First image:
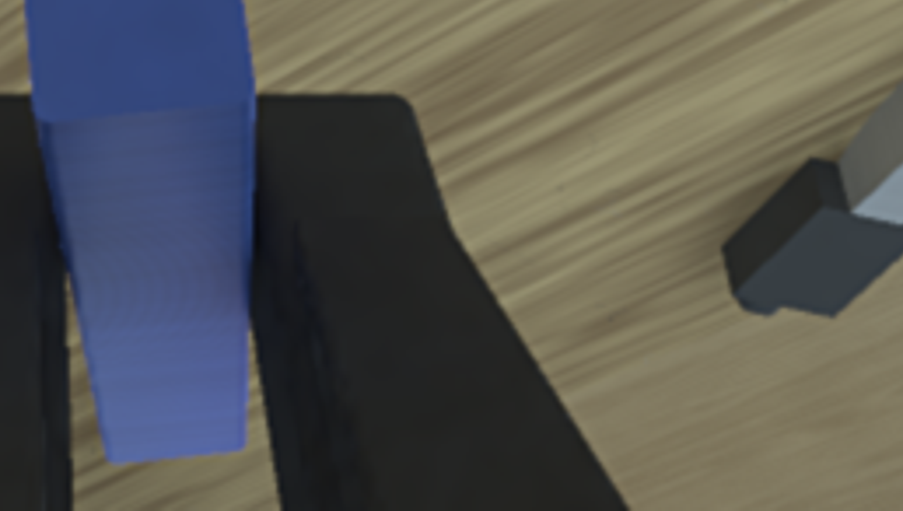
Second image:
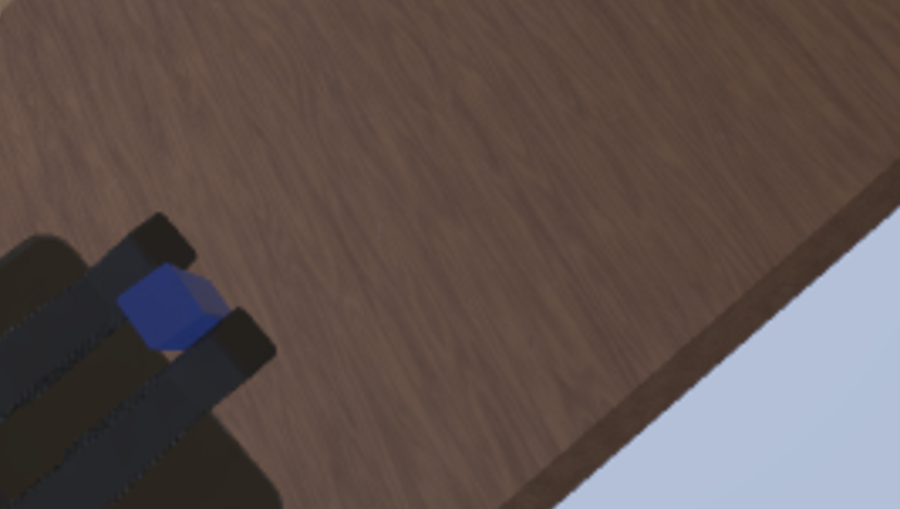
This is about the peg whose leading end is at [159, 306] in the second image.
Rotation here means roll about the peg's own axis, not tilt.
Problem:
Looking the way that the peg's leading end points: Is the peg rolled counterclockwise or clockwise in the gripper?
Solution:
counterclockwise
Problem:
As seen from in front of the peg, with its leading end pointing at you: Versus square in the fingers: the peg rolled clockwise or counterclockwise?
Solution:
clockwise
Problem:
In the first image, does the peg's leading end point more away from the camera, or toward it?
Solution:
away
